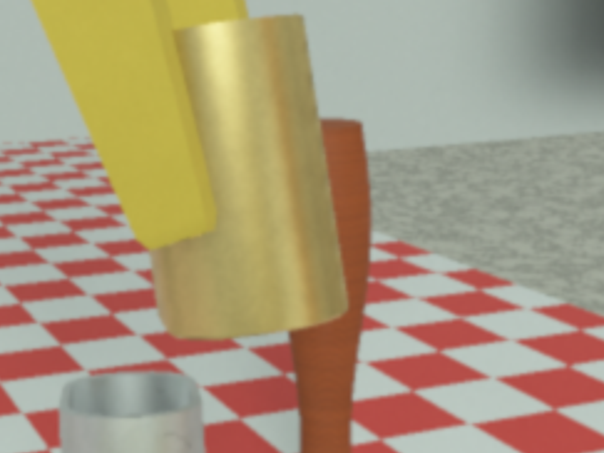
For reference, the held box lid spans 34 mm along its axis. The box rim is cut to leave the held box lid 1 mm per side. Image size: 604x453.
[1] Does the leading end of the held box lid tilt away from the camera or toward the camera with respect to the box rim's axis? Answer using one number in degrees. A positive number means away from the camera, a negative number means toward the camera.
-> +0.8

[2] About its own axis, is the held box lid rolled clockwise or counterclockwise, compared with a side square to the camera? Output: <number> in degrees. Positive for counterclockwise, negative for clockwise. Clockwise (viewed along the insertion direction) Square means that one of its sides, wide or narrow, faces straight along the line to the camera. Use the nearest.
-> +7.9

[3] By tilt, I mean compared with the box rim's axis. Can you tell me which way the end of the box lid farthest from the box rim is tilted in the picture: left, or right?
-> Left

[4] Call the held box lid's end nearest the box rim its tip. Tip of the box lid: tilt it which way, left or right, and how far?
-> 5.6° to the left

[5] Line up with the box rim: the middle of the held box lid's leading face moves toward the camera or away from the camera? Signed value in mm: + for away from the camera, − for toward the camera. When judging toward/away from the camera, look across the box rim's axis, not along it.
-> -1.1

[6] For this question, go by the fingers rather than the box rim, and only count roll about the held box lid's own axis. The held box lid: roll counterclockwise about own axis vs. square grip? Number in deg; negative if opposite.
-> +23.9

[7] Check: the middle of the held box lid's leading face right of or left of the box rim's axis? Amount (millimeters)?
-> right, 14.7 mm

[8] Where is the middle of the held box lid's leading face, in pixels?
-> (249, 313)

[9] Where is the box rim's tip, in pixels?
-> (129, 393)

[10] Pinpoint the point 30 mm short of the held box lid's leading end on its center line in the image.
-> (211, 64)

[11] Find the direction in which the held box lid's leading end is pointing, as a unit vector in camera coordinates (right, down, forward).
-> [0.15, 0.99, -0.04]

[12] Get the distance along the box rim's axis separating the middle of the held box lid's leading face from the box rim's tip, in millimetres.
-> 8.6 mm

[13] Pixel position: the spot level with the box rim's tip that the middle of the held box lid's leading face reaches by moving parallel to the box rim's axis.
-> (253, 386)
